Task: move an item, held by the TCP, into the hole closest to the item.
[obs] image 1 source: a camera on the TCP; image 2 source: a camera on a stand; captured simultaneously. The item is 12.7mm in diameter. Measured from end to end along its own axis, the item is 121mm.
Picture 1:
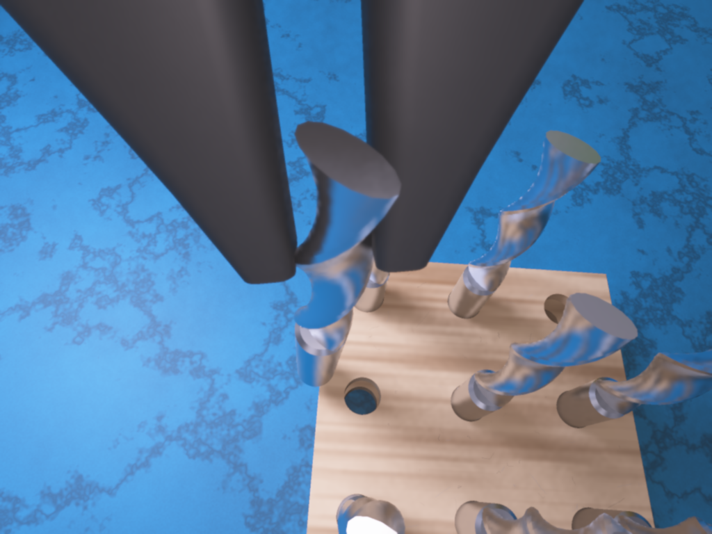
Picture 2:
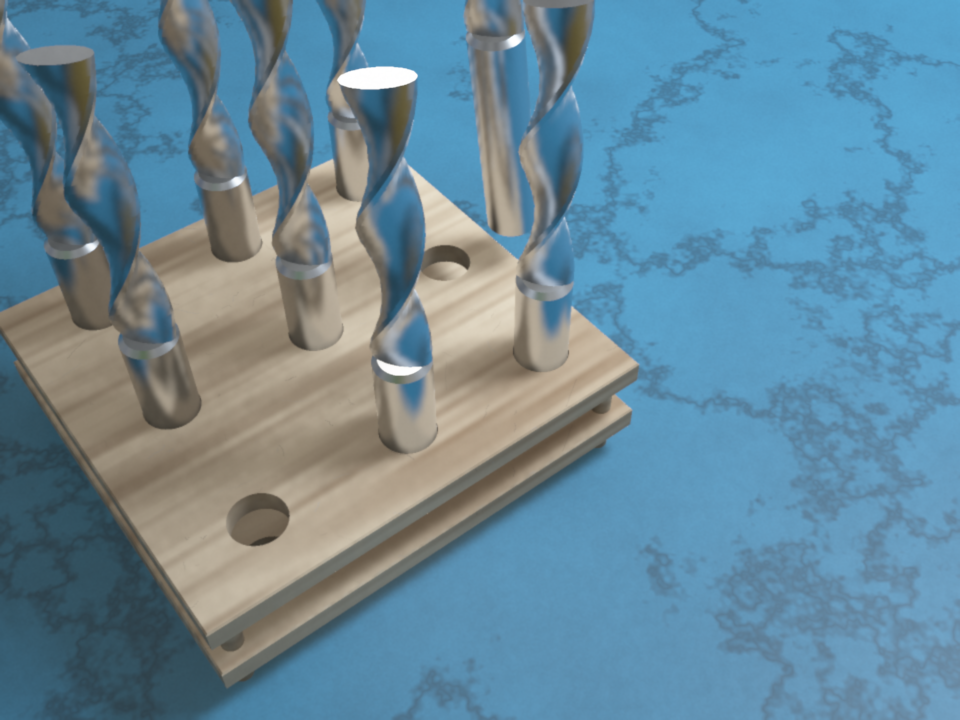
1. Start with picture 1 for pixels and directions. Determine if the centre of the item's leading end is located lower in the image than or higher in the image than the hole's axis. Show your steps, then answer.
Leading end at (315, 368), hole at (362, 395)
Gap along the axis ≈ 8.6 mm
Pushed straight in, it lands at (316, 374)
Its miss has a component of 21.3 px toward the top of the picture
Scale that way ≈ 2.84 px/mm
Offset = 21.3 / 2.84 = 7.5 mm
Final answer: Higher
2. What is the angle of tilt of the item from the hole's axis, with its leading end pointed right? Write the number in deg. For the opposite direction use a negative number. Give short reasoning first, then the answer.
Leading end at (315, 368)
50 mm back along its center line: (321, 332)
If it were straight, that would be at (308, 320)
The difference has a component of 13.3 px right
At about 4.13 px/mm, that's 13.3 / 4.13 = 3.2 mm
Its top leans asin(3.2 / 50) = 4° that way, so its leading end points left
Final answer: -4
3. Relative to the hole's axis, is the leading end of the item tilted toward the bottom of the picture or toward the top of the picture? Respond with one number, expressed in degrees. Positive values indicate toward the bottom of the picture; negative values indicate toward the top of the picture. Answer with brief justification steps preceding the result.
Leading end at (315, 368)
50 mm back along its center line: (321, 332)
If it were straight, that would be at (308, 320)
The difference has a component of 12.1 px toward the bottom of the picture
At about 3.94 px/mm, that's 12.1 / 3.94 = 3.1 mm
Its top leans asin(3.1 / 50) = 4° that way, so its leading end points toward the top of the picture
Final answer: -4
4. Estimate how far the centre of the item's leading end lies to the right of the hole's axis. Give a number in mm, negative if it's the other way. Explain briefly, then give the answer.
Leading end at (315, 368), hole at (362, 395)
Gap along the axis ≈ 8.6 mm
Pushed straight in, it lands at (316, 374)
Its miss has a component of 46.1 px left
Scale that way ≈ 2.81 px/mm
Offset = 46.1 / 2.81 = 16.4 mm
Final answer: -16.4
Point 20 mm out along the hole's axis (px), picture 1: (366, 384)
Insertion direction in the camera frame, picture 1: [-0.04, 0.42, 0.91]
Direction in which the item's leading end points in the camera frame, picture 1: [-0.11, 0.36, 0.93]
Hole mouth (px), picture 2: (444, 262)
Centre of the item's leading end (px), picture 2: (513, 223)
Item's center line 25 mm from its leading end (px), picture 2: (505, 141)
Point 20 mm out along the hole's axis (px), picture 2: (441, 201)
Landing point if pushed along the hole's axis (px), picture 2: (512, 248)
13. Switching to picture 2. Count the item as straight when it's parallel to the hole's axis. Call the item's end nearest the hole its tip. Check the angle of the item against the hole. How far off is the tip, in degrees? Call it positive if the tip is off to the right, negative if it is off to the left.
+5°
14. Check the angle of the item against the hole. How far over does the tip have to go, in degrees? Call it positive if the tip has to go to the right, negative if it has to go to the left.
-5°
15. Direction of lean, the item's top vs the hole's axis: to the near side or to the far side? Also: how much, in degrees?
0°
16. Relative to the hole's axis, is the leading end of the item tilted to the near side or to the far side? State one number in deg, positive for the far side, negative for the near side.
0
